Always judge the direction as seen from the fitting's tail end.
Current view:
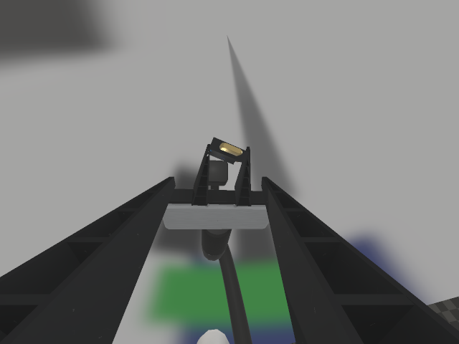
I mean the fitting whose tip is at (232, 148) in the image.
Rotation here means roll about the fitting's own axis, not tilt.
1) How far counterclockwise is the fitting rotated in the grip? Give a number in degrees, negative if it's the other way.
+19
